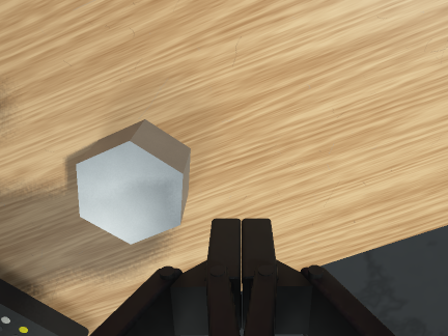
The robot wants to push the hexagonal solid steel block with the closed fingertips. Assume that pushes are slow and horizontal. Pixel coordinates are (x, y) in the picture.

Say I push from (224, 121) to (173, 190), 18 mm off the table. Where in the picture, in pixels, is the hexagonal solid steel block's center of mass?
(138, 180)

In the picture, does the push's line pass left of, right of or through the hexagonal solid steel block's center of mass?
Right of it

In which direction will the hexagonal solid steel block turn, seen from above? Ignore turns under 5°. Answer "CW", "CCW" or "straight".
CW
